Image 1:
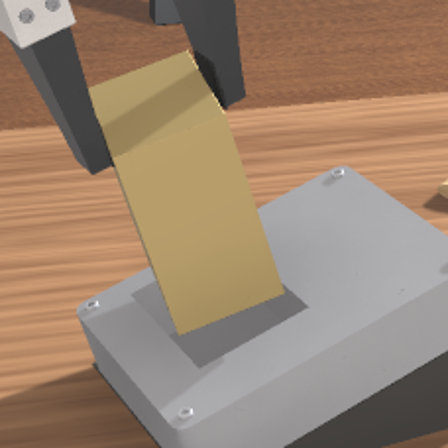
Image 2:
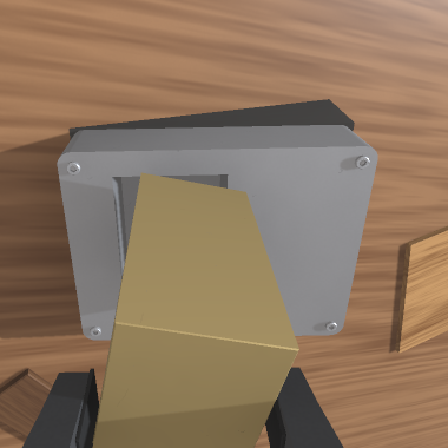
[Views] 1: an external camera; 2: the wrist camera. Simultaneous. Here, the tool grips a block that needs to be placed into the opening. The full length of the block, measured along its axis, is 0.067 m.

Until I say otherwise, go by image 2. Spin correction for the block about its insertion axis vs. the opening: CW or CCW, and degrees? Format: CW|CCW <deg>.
CCW 13
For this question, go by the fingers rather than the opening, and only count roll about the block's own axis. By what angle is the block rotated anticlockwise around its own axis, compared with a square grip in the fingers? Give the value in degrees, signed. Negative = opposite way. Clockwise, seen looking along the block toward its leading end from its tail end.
-13
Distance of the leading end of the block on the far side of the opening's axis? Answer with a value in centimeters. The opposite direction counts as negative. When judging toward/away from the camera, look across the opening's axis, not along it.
-0.4
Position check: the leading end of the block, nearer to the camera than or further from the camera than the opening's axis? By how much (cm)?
nearer, 0.4 cm
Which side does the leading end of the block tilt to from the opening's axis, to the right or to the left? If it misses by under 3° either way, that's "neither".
neither
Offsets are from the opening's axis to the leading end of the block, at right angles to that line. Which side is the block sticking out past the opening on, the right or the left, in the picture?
right
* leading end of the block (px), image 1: [213, 274]
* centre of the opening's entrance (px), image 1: [216, 300]
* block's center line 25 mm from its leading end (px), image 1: [190, 212]
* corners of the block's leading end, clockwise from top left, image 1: [146, 256], [244, 218], [285, 293], [179, 336]
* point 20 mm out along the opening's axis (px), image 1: [199, 250]
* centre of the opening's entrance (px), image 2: [171, 241]
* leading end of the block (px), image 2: [179, 243]
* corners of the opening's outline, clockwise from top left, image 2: [112, 176], [227, 174], [223, 296], [123, 298]
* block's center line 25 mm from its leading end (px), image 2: [179, 290]
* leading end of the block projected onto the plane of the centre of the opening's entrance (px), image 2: [178, 232]
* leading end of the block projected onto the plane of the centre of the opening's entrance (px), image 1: [219, 291]
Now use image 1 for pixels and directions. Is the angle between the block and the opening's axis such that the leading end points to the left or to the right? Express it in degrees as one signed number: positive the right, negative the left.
0
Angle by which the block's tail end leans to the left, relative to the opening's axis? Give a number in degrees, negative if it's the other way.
0
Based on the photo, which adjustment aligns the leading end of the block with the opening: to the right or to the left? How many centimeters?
left, 0.2 cm
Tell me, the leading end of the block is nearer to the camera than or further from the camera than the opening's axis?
further
